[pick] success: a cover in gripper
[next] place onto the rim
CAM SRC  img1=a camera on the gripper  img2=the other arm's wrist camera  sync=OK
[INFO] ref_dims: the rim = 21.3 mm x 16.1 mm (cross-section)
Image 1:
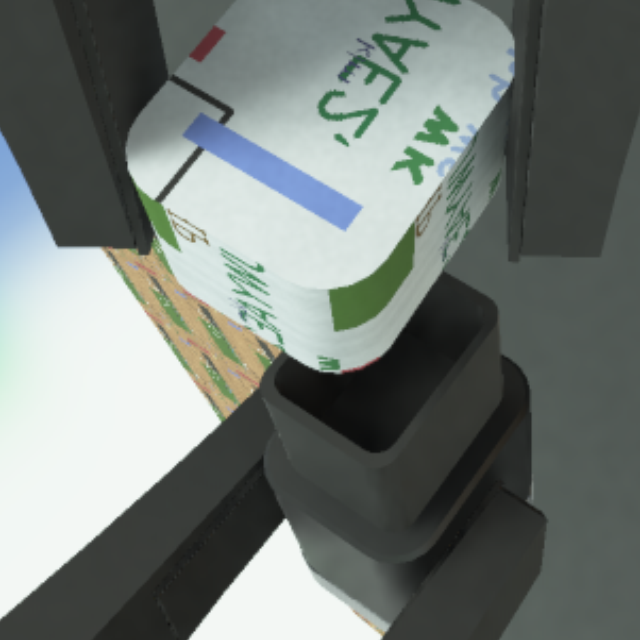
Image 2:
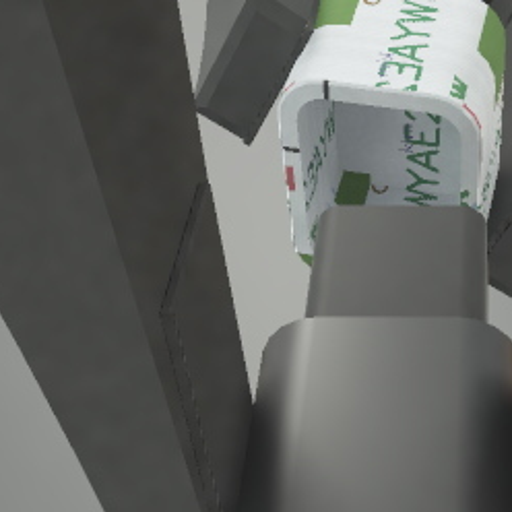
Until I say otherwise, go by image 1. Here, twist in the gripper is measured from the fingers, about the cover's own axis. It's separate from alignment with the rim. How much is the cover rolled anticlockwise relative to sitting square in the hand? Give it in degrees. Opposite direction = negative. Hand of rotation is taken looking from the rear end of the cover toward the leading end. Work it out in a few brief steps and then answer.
Across its leading end, its midline runs from (236, 148) to (444, 269)
Square in the fingers, that would run from (213, 204) to (462, 210)
So it's rolled about 31° clockwise
Answer: -31
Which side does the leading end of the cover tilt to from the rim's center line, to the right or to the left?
Left
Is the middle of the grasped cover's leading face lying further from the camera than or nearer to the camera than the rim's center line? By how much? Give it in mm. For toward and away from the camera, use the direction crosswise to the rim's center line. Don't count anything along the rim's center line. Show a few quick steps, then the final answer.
Image 1: leading end at (338, 207), rim at (380, 348)
Image 2: leading end at (381, 196), rim at (407, 295)
Let g be the gap along the axis, d the offset away from image 1's camera, and s the offset to the right in image 1
s ≈ -0.8 mm
In image 1 it looks 12.8 mm out along the axis: 0.46 g + 0.89 d + 0.01 s = 12.8
In image 2 it looks 10.4 mm out along the axis: 0.65 g - 0.57 d - 0.51 s = 10.4
Solving: g = 19.3 mm, d = 4.4 mm
Answer: Further, 4.4 mm
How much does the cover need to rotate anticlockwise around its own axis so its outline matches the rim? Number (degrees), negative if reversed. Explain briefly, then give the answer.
Across its leading end, its midline runs from (236, 148) to (444, 269)
Matched to the rim, that would run from (240, 144) to (440, 274)
So it's rolled about 3° anticlockwise
Answer: -3
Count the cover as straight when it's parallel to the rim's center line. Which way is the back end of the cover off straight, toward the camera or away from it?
Toward the camera, by 8°.
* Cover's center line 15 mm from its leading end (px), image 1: (328, 122)
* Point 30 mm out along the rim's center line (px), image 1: (341, 176)
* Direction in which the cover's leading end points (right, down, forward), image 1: [-0.01, 0.44, 0.90]
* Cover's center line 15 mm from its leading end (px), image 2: (406, 112)
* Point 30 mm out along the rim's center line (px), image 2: (419, 121)
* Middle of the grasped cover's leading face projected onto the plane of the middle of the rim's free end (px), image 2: (371, 313)
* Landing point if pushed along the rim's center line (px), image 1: (363, 312)
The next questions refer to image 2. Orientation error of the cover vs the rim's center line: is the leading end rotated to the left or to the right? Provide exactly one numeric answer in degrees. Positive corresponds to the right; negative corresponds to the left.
-8
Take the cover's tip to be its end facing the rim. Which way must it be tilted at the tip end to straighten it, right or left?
right
